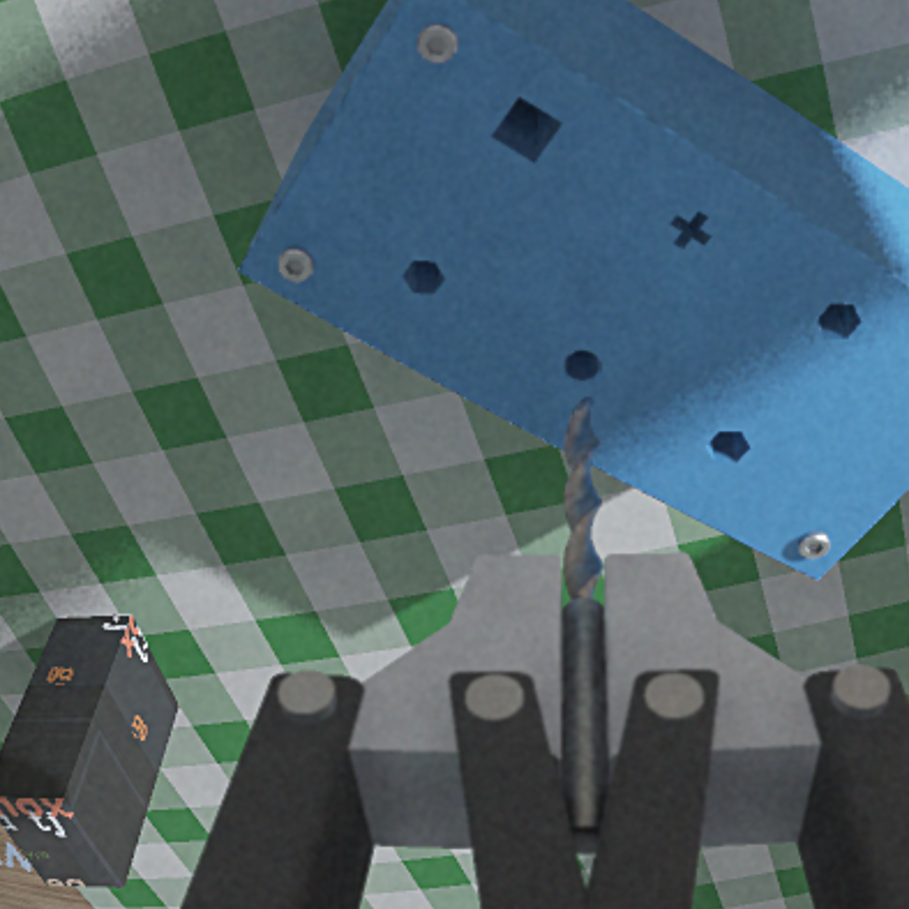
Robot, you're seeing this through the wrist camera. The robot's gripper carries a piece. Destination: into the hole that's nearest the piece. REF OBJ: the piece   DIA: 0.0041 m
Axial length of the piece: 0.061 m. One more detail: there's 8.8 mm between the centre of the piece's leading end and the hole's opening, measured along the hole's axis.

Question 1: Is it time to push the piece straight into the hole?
Yes. It's lined up and straight, so slide it straight in.
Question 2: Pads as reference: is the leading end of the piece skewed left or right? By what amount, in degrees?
0 degrees
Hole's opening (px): (582,366)
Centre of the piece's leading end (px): (582,408)
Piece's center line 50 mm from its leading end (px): (584,740)
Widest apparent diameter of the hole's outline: 36 px
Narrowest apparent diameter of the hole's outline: 29 px
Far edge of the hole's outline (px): (582,381)
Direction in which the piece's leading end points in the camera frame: [-0.01, -0.43, 0.90]
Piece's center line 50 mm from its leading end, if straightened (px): (585,739)
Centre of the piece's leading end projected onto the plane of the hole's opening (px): (581,367)
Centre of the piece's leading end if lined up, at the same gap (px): (582,408)
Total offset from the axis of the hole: 0.1 mm
